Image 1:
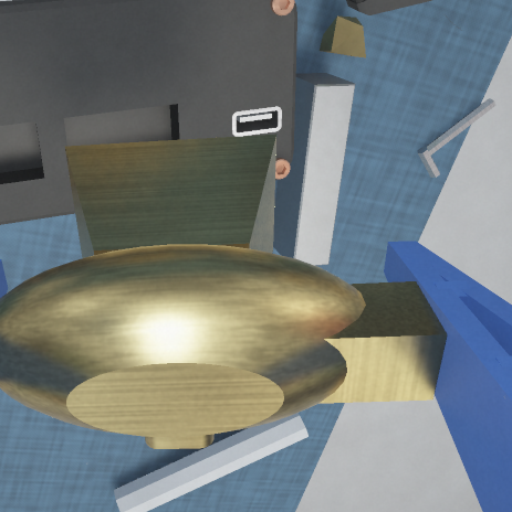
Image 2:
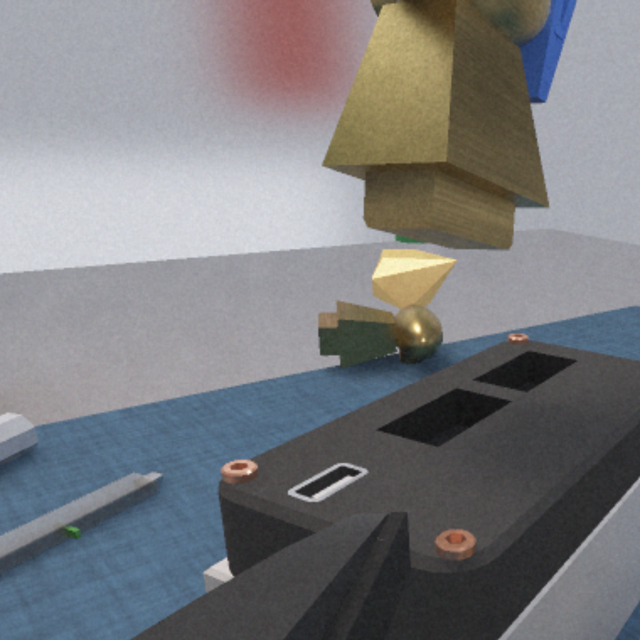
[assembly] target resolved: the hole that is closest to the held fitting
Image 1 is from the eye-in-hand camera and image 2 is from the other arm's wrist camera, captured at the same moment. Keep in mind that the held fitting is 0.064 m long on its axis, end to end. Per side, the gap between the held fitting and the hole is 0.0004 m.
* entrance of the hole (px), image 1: (124, 139)
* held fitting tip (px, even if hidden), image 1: (173, 179)
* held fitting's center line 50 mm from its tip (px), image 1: (173, 330)
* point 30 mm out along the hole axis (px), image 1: (147, 174)
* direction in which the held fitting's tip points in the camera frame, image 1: [0.03, -0.51, 0.86]
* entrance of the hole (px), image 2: (448, 414)
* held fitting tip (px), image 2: (443, 239)
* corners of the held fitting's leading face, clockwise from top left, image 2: (367, 227), (432, 228), (508, 250), (451, 248)
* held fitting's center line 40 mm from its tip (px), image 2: (455, 24)
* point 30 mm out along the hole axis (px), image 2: (448, 281)
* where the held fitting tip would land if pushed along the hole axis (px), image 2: (443, 421)
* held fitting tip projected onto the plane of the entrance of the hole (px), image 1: (138, 132)
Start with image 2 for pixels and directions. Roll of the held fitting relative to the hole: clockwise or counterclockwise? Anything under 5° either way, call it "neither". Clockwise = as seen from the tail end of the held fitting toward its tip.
neither
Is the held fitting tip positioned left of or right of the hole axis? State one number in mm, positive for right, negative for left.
-1.0
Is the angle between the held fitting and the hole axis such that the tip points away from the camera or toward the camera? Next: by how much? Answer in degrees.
toward, 15°
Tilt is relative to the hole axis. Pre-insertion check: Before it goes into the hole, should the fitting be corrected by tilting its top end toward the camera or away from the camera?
Its top end should be tilted 15° toward the camera.
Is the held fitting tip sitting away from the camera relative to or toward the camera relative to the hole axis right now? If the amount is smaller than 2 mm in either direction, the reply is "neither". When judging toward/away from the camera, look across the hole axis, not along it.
toward
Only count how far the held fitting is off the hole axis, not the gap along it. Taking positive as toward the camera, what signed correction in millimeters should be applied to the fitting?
-4.1 mm
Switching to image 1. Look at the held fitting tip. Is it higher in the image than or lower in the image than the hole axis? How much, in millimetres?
higher, 1.7 mm
